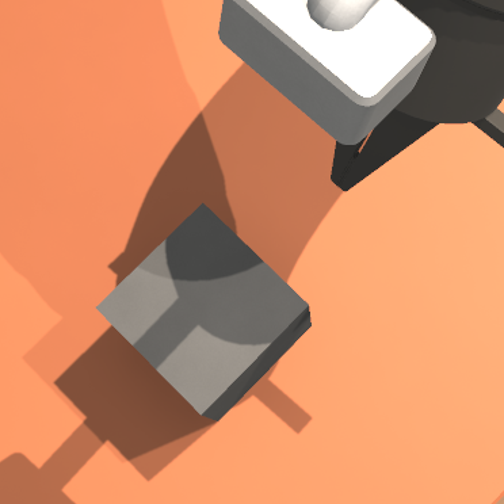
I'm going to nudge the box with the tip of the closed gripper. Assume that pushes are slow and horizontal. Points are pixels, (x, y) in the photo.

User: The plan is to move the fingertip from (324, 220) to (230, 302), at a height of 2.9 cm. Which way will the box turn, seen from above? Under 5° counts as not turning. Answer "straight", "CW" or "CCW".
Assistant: straight
